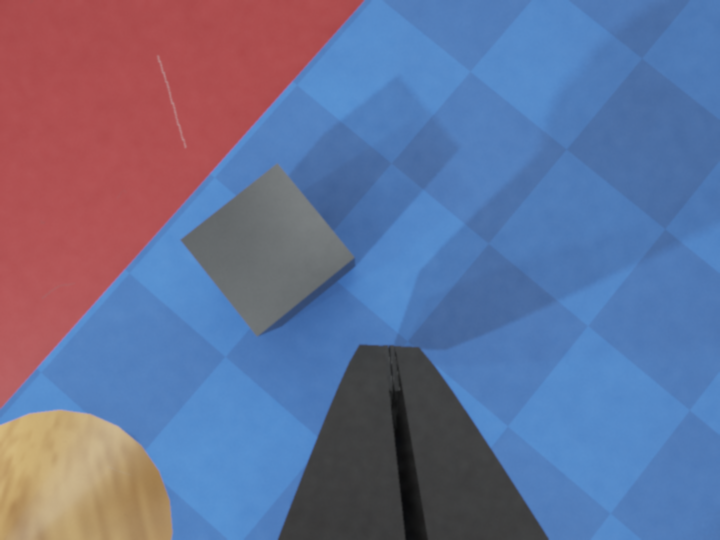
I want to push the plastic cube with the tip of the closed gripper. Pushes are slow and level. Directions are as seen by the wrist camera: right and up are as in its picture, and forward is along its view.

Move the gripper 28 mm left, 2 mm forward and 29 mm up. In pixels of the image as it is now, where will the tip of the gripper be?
[297, 273]

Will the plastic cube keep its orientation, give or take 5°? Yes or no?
Yes
